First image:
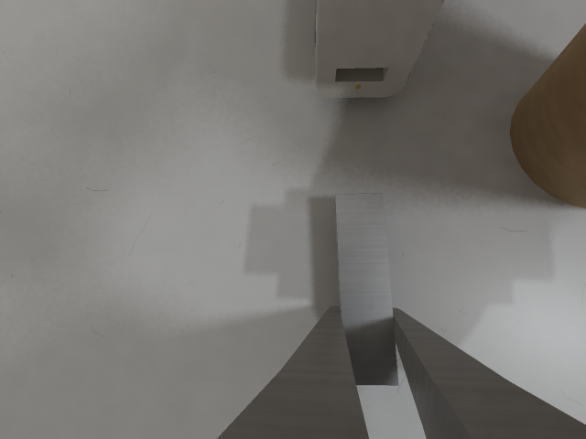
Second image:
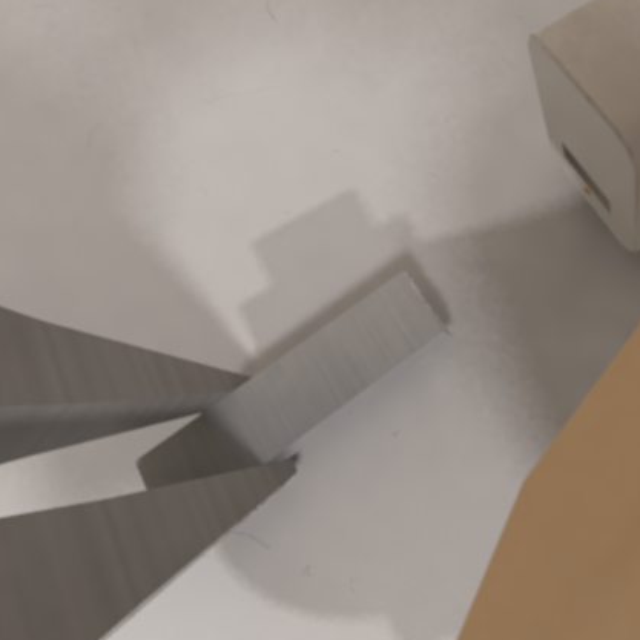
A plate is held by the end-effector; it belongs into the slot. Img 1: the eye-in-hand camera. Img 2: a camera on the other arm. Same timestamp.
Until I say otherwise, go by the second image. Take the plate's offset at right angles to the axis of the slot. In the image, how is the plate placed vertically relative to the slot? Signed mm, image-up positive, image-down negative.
-3.8 mm

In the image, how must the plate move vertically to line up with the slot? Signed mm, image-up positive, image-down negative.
+3.8 mm

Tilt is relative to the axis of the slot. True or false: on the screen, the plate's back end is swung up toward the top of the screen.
False

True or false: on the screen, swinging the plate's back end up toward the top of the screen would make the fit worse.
False

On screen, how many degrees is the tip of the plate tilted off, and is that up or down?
2.8°, up

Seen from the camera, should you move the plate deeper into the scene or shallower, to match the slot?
Shallower

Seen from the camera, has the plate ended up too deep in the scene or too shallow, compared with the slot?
Too deep
